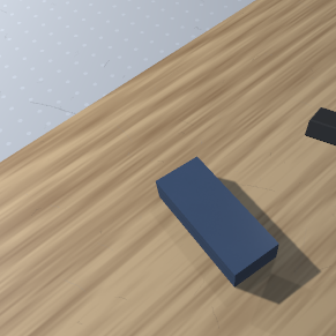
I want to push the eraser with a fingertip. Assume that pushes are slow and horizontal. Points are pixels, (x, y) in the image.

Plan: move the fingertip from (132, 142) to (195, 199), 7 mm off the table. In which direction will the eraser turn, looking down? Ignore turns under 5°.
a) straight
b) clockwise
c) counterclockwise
a
